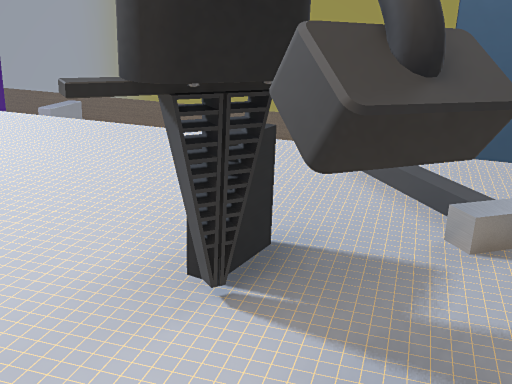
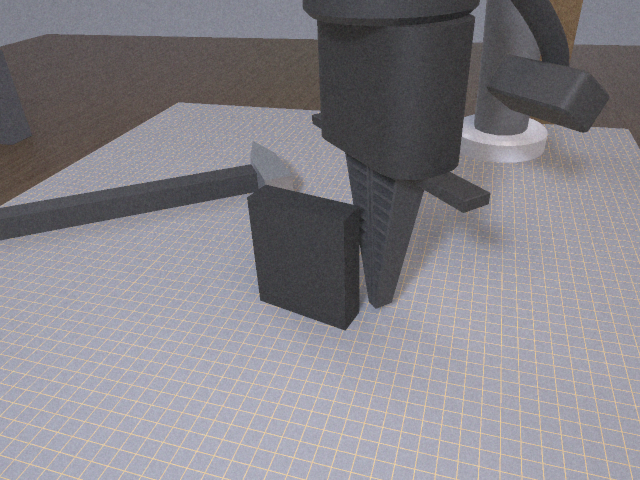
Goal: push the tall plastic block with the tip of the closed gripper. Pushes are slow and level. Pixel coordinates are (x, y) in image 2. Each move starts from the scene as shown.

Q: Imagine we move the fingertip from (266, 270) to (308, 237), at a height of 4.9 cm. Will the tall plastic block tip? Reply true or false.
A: true

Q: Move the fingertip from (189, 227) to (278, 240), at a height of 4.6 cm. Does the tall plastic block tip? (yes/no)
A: no

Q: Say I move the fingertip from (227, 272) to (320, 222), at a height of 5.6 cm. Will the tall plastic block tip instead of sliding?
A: Yes

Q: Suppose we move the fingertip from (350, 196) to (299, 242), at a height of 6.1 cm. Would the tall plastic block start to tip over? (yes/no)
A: yes

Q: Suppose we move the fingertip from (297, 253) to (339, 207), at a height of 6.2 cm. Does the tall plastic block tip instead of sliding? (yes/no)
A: yes
